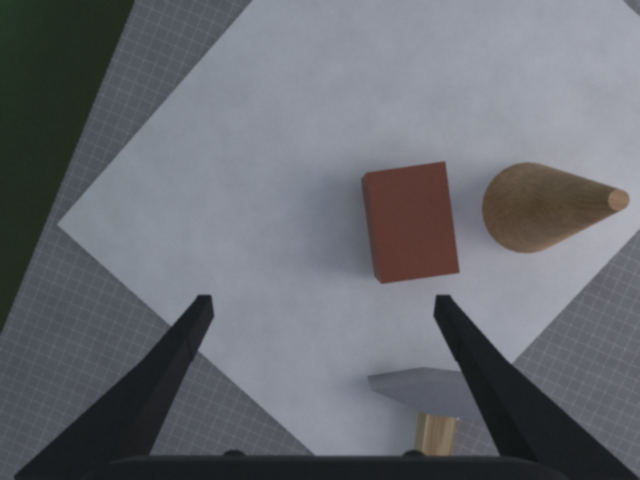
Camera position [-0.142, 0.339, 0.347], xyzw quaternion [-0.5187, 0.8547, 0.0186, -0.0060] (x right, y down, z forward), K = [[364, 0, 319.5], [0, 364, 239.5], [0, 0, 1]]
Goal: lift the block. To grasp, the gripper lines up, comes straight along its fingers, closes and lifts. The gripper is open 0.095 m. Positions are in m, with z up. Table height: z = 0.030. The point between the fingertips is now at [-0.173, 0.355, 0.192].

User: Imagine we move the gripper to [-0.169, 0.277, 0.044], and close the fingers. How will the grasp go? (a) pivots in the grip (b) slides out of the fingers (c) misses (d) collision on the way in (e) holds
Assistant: e

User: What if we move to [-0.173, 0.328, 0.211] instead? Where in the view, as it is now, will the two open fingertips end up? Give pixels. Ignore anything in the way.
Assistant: [261, 284] and [514, 283]

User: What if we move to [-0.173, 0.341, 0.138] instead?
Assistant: [262, 274] and [426, 274]

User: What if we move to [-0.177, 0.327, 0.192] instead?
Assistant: [275, 284] and [496, 284]
